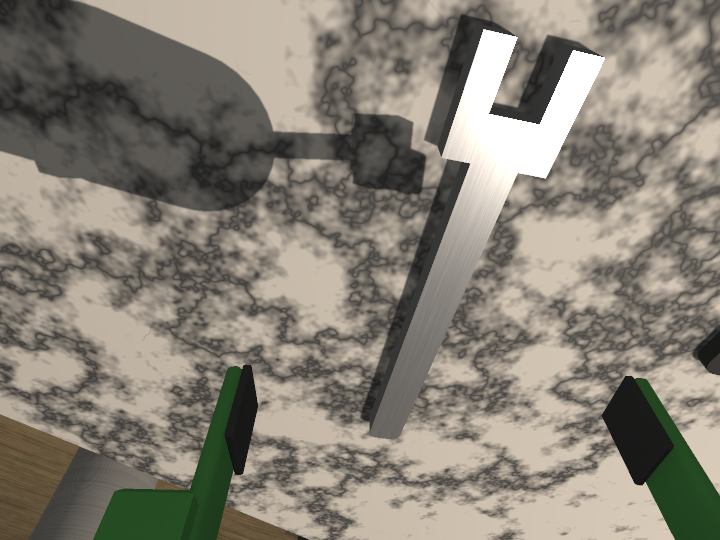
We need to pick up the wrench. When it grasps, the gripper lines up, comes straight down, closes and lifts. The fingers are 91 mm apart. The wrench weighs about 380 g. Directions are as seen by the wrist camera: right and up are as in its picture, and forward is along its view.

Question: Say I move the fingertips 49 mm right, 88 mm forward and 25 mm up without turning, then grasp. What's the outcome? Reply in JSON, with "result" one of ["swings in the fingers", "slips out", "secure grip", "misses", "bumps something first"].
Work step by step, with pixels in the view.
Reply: Open fingertips: (409, 278) and (610, 285)
Their height above the table: 4 mm
Way in: clear.
The fingers overlap it by 6 mm from their tips.
Width at the pads: 18 mm
Once gripped, the pads press on it head-on.
Weight: about 380 g
Center of mass: (443, 279), 1 mm horizontally from the middle of where it's gripped
The pads can hold that.
Answer: {"result": "secure grip"}

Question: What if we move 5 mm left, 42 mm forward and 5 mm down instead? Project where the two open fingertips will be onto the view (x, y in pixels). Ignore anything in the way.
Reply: (268, 368) and (529, 376)
